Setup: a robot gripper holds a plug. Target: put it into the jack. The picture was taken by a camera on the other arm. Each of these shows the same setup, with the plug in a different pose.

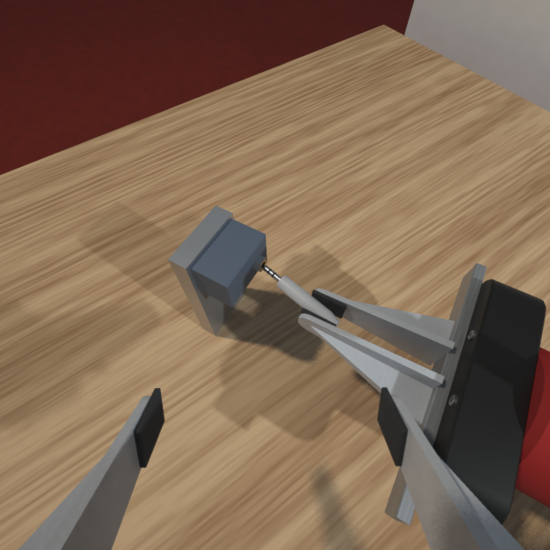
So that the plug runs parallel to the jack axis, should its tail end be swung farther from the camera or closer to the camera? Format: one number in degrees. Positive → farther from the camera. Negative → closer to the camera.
5
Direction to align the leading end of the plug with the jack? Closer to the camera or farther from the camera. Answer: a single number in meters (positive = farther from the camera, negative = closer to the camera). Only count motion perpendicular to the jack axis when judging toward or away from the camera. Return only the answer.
-0.001
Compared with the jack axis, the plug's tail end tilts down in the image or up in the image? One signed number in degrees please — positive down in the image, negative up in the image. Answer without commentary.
12
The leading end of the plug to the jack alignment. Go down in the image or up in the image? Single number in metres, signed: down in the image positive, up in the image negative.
-0.001
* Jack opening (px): (263, 264)
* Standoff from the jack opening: 0.001 m

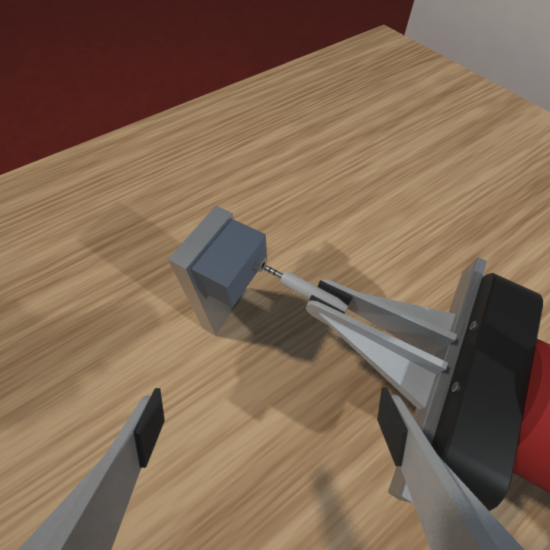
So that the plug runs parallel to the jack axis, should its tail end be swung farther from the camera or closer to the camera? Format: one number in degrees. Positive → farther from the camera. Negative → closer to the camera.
1
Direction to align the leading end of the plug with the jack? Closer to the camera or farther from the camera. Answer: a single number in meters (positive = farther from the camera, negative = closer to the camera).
-0.002
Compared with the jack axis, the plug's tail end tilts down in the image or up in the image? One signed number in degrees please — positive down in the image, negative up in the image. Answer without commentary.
2
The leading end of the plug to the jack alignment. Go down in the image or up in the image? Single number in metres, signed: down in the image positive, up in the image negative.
-0.001
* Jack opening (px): (263, 264)
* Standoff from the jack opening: 0.000 m
